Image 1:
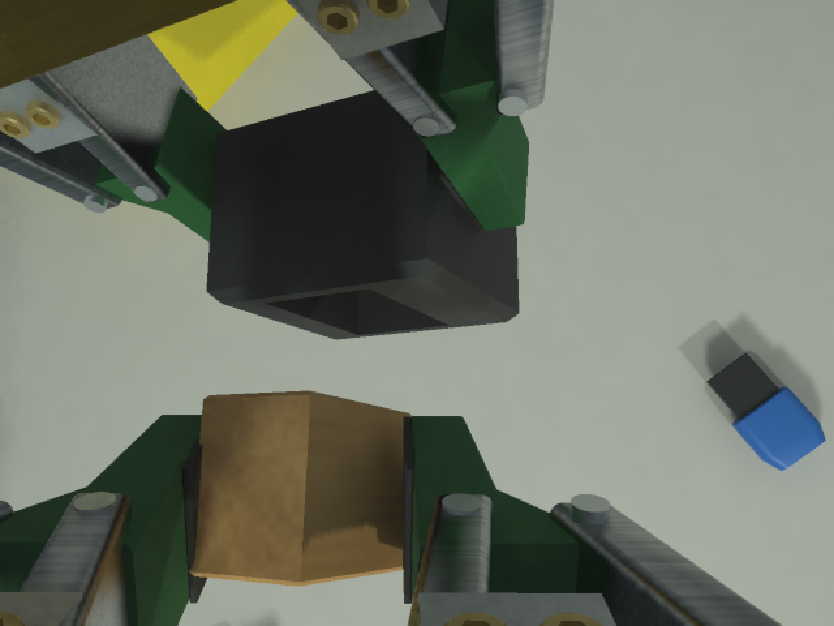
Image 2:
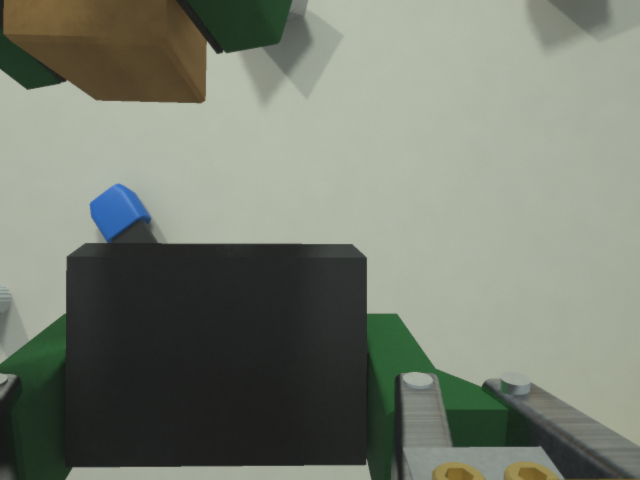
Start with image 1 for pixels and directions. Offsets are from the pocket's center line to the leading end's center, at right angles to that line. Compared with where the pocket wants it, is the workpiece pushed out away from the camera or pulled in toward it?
Pulled in
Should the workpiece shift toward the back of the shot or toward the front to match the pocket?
Toward the back
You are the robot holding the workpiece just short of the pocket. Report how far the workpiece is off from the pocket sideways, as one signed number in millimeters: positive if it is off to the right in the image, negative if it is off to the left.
-8.3 mm
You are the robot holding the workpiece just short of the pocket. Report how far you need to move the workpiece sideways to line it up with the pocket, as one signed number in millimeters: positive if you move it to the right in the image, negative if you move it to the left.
+8.3 mm
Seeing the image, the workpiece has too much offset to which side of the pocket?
The left
